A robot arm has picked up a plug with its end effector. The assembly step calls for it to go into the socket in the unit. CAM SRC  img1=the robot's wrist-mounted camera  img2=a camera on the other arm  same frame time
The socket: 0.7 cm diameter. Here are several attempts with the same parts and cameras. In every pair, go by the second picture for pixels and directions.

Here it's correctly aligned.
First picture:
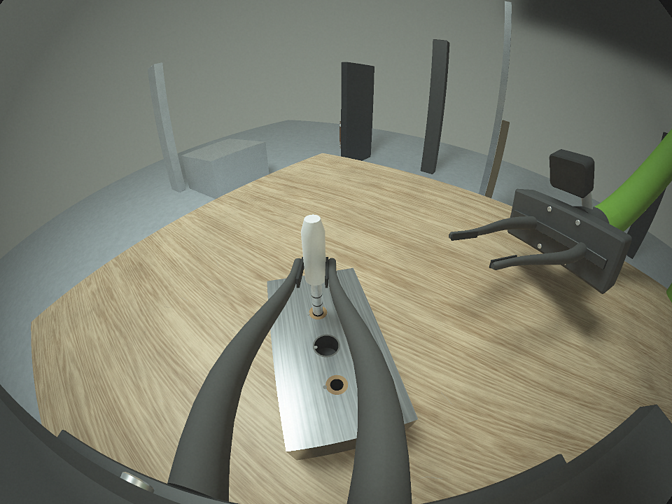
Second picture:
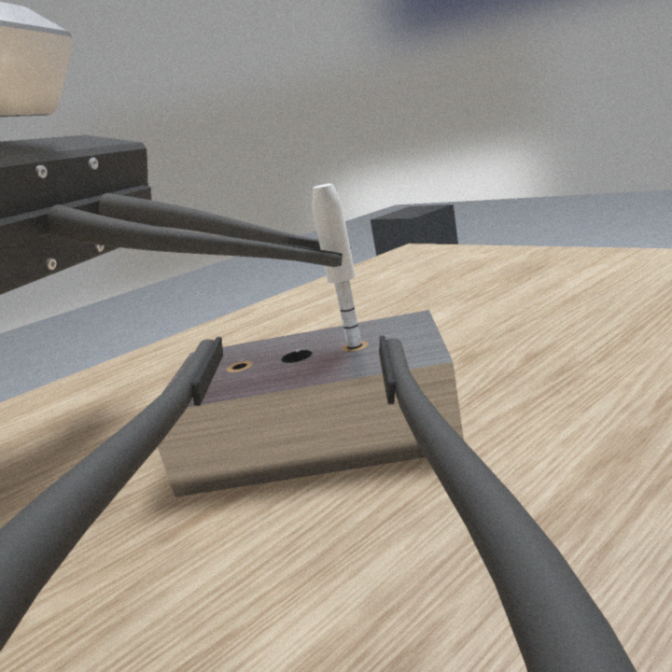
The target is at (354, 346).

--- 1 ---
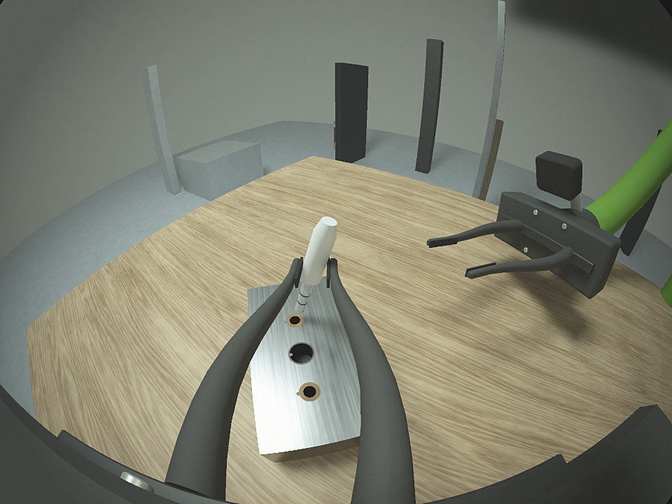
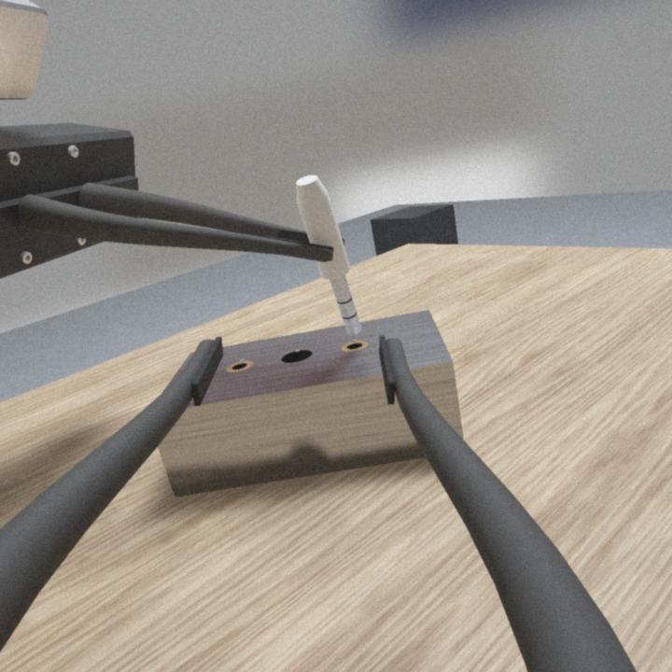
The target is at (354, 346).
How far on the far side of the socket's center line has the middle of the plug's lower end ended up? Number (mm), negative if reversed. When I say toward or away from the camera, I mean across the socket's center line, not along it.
-4.1
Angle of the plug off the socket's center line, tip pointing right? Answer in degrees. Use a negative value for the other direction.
+5
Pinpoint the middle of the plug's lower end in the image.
(354, 331)

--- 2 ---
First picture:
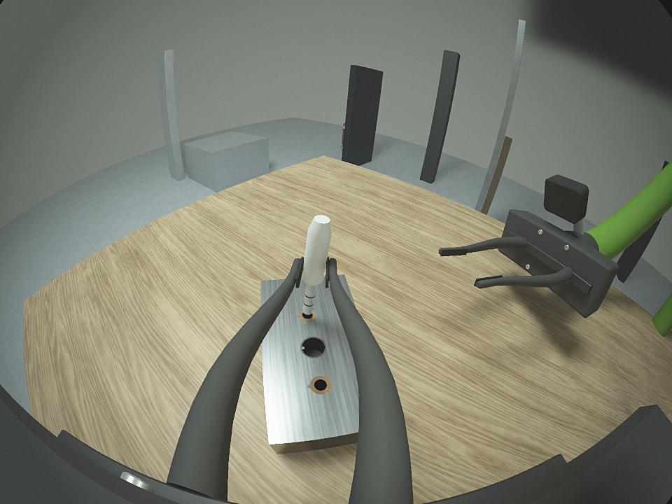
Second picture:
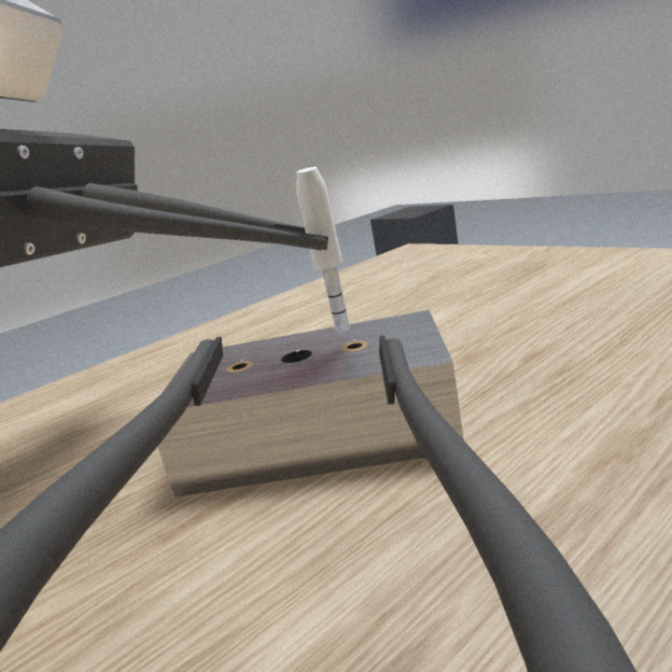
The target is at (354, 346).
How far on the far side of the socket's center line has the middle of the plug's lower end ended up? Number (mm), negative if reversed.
+0.8
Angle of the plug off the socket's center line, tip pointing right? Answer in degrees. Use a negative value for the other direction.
+1
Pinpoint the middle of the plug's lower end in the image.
(343, 330)

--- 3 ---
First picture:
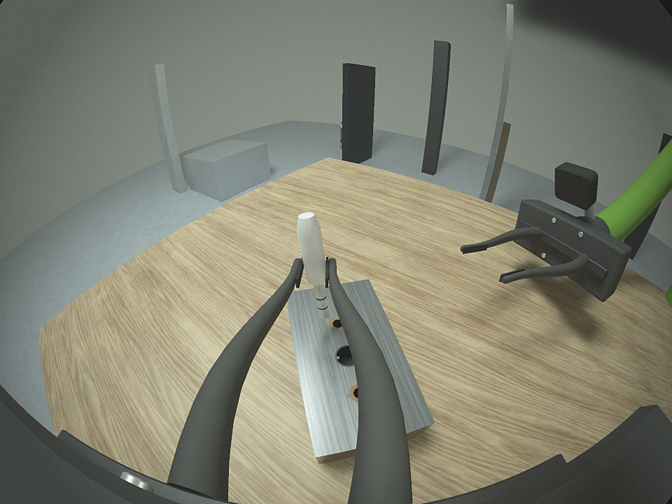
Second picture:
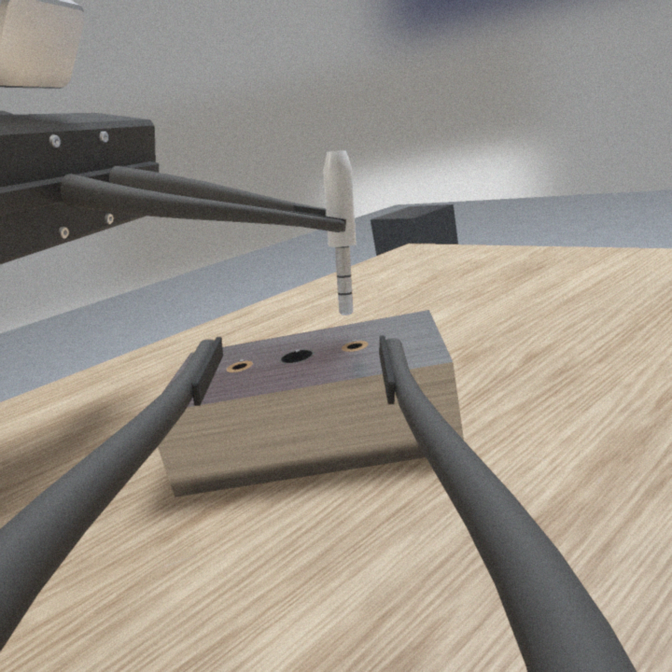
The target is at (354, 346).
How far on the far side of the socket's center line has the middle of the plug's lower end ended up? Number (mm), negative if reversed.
+9.0
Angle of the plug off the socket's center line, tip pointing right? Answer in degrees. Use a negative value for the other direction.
-8
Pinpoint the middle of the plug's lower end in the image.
(346, 314)
